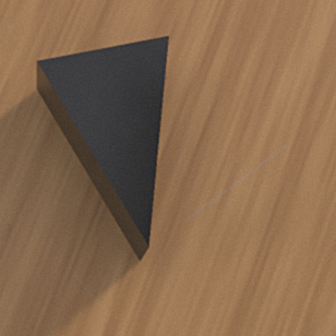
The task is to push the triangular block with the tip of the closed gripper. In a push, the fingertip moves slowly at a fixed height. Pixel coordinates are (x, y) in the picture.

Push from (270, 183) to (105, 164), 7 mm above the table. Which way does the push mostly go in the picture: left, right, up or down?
left

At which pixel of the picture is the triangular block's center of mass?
(114, 125)

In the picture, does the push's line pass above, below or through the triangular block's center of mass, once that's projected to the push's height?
Below it

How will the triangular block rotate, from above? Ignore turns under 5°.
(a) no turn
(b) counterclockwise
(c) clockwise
c
